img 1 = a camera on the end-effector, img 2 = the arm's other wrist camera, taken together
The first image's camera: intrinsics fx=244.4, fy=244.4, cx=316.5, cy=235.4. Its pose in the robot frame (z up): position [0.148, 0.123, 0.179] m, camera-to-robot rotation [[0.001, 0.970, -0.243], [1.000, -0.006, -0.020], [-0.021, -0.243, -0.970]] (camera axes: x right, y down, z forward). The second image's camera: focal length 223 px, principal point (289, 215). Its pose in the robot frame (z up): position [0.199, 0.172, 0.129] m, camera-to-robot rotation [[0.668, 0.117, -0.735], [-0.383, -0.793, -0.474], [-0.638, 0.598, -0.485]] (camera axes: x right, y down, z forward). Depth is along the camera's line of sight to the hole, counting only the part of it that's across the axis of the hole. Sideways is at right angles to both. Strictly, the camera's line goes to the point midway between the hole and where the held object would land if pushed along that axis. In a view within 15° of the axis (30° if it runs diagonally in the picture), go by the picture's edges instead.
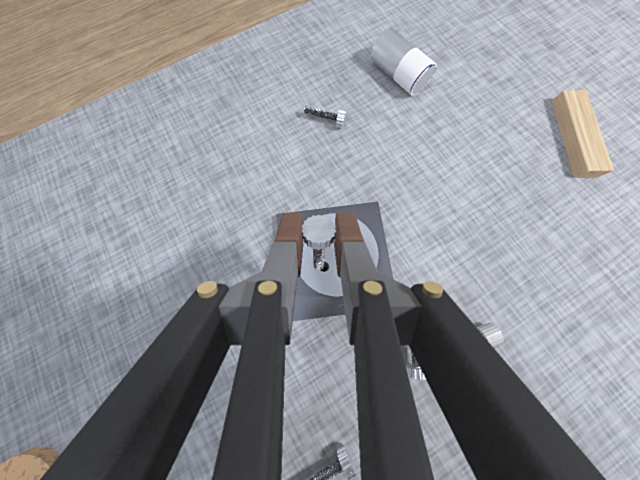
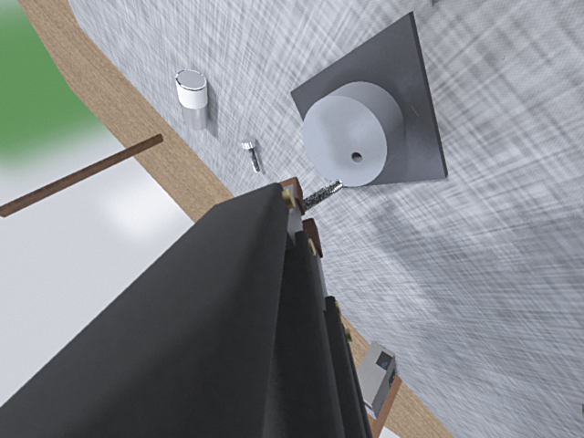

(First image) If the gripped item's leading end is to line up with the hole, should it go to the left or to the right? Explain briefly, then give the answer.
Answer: Tip at (318, 265), hole at (323, 266)
Gap along the axis ≈ 21.7 mm
Pushed straight in, it lands at (318, 269)
Its miss has a component of 4.9 px to the left
Scale that way ≈ 1.61 px/mm
Offset = 4.9 / 1.61 = 3.0 mm
Answer: right
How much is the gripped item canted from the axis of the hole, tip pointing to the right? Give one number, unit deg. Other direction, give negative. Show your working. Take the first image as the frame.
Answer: Tip at (318, 265)
30 mm back along its center line: (318, 234)
If it were straight, that would be at (317, 255)
The difference has a component of 1.4 px to the right
At about 2.37 px/mm, that's 1.4 / 2.37 = 0.6 mm
Its back end leans asin(0.6 / 30) = 1° that way, so its tip points to the left
Answer: -1
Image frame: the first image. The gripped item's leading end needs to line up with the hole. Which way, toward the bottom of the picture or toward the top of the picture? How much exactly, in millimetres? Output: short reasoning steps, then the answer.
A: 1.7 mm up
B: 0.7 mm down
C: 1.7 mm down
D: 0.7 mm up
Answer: Tip at (318, 265), hole at (323, 266)
Gap along the axis ≈ 21.7 mm
Pushed straight in, it lands at (318, 269)
Its miss has a component of 2.7 px toward the bottom of the picture
Scale that way ≈ 1.62 px/mm
Offset = 2.7 / 1.62 = 1.7 mm
Answer: A
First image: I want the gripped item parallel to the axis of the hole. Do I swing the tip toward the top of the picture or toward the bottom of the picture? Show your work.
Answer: Tip at (318, 265)
30 mm back along its center line: (318, 234)
If it were straight, that would be at (317, 255)
The difference has a component of 22.2 px toward the top of the picture
At about 2.32 px/mm, that's 22.2 / 2.32 = 9.6 mm
Its back end leans asin(9.6 / 30) = 19° that way, so its tip points toward the bottom of the picture
Answer: up
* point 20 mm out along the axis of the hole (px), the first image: (324, 262)
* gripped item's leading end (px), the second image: (339, 183)
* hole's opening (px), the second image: (356, 158)
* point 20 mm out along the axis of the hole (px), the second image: (337, 176)
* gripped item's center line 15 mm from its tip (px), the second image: (315, 198)
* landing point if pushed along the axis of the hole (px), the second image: (360, 162)
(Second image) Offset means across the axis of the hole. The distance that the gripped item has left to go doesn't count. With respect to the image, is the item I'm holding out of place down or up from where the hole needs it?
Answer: down
